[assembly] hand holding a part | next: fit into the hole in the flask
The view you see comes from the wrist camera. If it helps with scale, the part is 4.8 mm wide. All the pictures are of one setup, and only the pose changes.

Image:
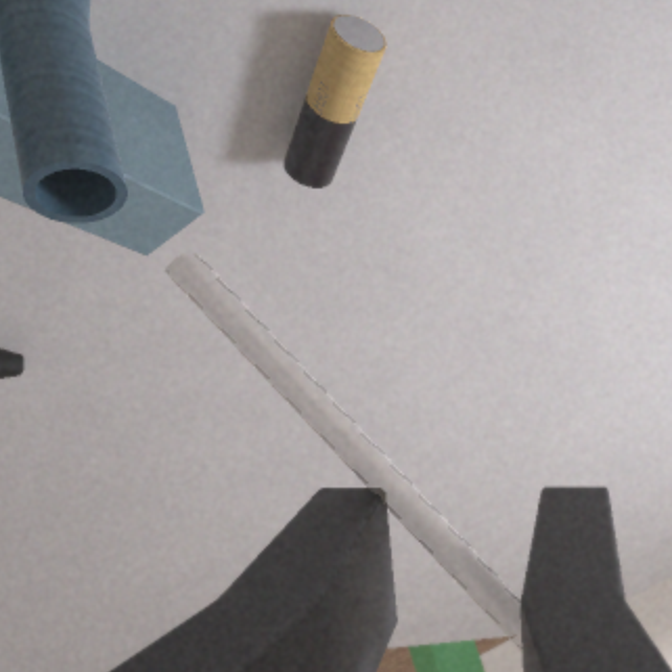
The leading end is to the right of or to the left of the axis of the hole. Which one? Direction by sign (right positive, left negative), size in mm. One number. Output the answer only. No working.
+10.2
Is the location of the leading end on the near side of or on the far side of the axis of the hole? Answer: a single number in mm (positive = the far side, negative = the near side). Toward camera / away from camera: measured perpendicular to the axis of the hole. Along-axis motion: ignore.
+2.2
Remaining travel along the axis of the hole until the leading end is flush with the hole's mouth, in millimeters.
11.4 mm

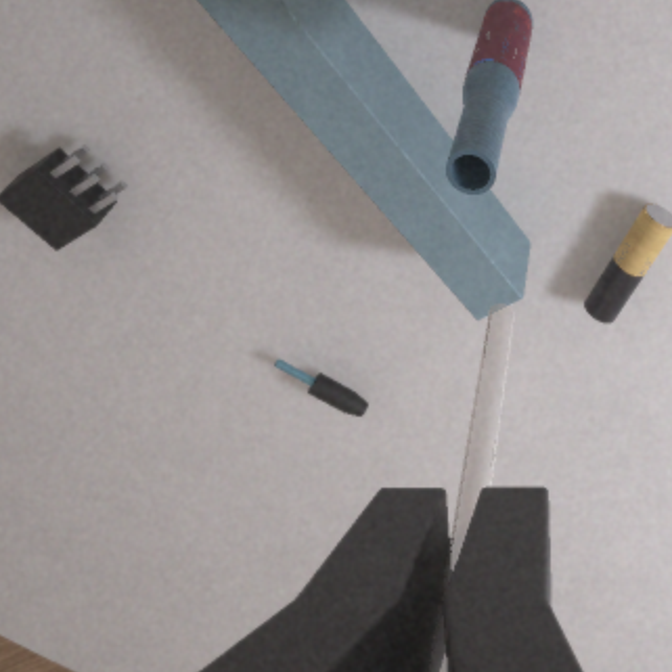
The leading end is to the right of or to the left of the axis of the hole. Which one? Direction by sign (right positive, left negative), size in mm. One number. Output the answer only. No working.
+12.2
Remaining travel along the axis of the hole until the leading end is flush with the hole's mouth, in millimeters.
54.9 mm

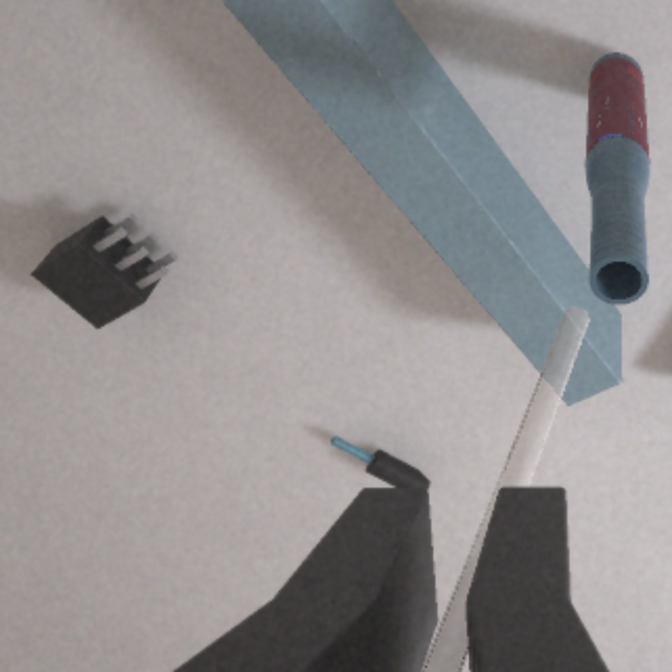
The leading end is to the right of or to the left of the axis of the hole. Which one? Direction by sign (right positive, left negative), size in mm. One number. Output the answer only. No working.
-8.0
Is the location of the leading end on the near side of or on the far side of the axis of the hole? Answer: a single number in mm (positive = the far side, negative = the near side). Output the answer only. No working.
+0.4
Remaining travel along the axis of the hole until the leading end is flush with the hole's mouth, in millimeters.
11.6 mm

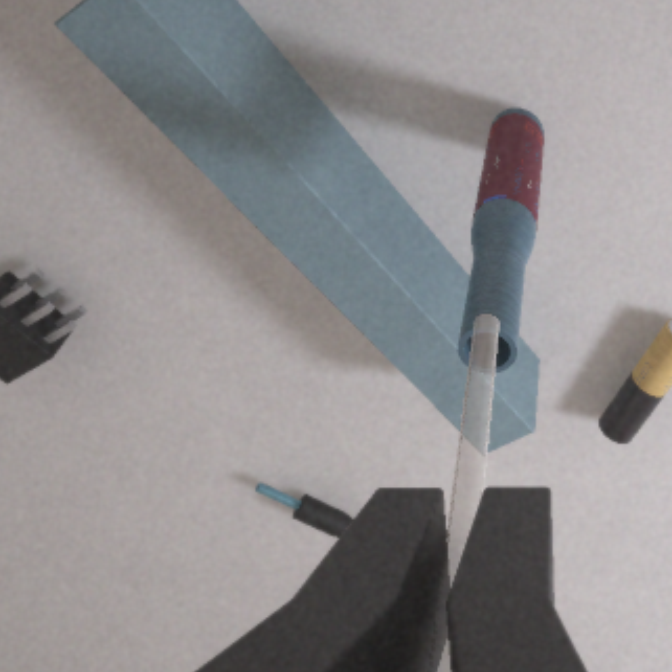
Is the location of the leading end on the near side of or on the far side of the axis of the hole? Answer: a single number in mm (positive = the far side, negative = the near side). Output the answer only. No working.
-8.1
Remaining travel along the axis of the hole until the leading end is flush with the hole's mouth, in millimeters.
1.8 mm
